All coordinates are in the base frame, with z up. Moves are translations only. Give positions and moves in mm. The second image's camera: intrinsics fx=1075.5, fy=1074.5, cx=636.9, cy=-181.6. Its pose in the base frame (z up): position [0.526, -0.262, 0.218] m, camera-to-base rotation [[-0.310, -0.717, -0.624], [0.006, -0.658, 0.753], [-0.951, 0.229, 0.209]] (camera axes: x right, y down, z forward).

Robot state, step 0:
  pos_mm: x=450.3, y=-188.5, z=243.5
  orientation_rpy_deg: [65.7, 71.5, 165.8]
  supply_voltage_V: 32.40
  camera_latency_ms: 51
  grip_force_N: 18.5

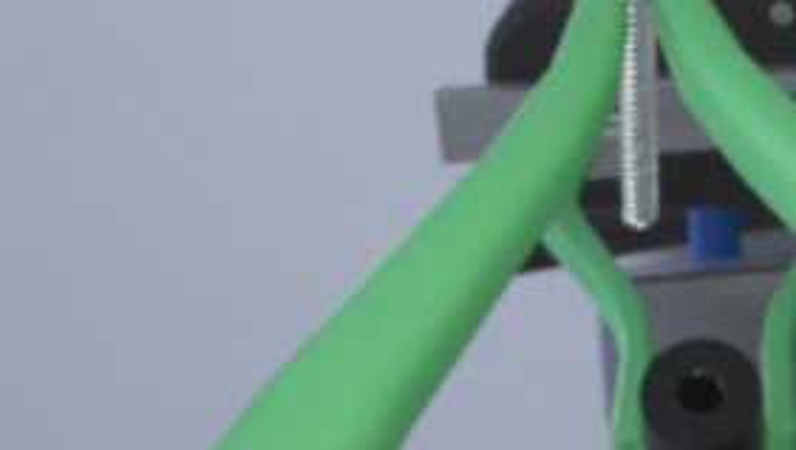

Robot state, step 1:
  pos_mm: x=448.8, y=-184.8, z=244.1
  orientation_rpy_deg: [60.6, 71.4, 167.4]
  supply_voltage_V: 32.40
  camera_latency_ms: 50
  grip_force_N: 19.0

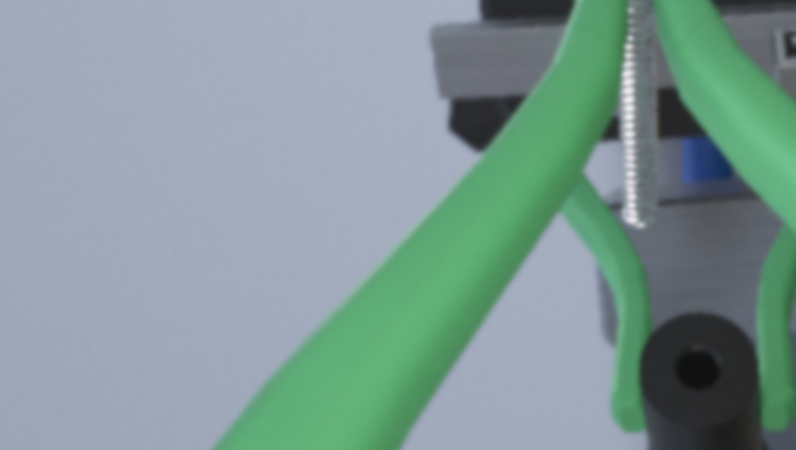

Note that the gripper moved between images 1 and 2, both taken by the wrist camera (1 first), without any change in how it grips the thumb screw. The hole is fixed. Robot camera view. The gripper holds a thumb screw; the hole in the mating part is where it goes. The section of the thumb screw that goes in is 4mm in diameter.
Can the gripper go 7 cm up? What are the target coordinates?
x=448.8, y=-184.8, z=314.1
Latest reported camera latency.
50 ms
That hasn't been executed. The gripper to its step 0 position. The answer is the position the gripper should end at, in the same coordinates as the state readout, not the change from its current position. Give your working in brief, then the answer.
Now at x=448.8, y=-184.8, z=244.1
Move by x=1.5, y=-3.7, z=-0.6
x: 448.8 + 1.5 = 450.3
y: -184.8 - 3.7 = -188.5
z: 244.1 - 0.6 = 243.5
So: x=450.3, y=-188.5, z=243.5
